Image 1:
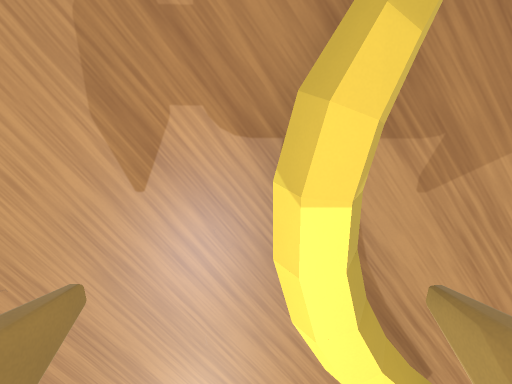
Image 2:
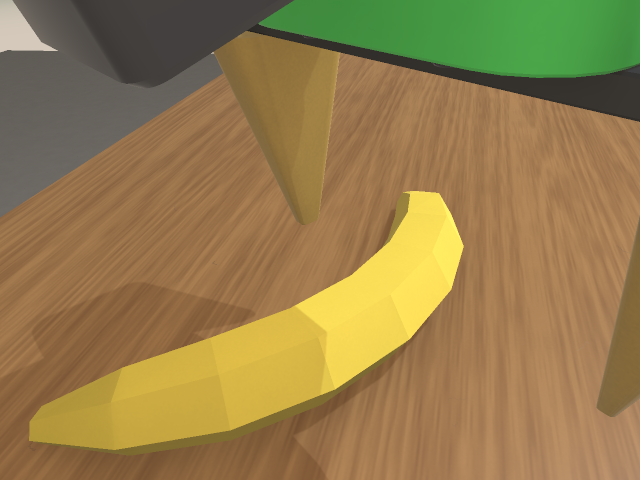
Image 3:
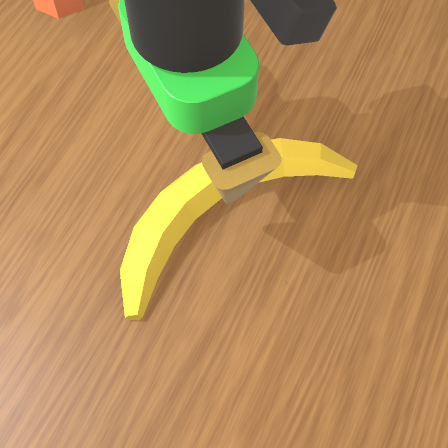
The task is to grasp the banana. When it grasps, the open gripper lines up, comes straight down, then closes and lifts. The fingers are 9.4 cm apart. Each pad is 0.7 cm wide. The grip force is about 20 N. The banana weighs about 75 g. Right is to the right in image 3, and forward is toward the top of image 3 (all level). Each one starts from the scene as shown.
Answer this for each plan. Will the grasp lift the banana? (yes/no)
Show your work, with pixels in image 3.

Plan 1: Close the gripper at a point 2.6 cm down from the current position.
Open fingertips: (164, 105) and (228, 217)
Their height above the table: 0.9 cm
Way in: clear.
The fingers overlap it by 1.6 cm from their tips.
Width at the pads: 2.9 cm
Once gripped, the pads press on it head-on.
Weight: about 75 g
Center of mass: (218, 195), 1.1 cm horizontally from the middle of where it's gripped
The pads can hold that.
Answer: yes

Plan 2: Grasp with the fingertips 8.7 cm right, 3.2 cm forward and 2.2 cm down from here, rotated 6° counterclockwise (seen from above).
Open fingertips: (287, 67) and (373, 167)
Their height above the table: 1.3 cm
Way in: clear.
Between the pads: nothing. They close 0.8 cm to the side of it.
Answer: no

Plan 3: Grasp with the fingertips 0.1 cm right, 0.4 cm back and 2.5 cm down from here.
Open fingertips: (166, 109) and (231, 222)
Their height above the table: 1.0 cm
Way in: clear.
The fingers overlap it by 1.5 cm from their tips.
Width at the pads: 2.9 cm
Once gripped, the pads press on it about 5° from head-on.
Weight: about 75 g
Center of mass: (218, 195), 1.0 cm horizontally from the middle of where it's gripped
The pads can hold that.
Answer: yes
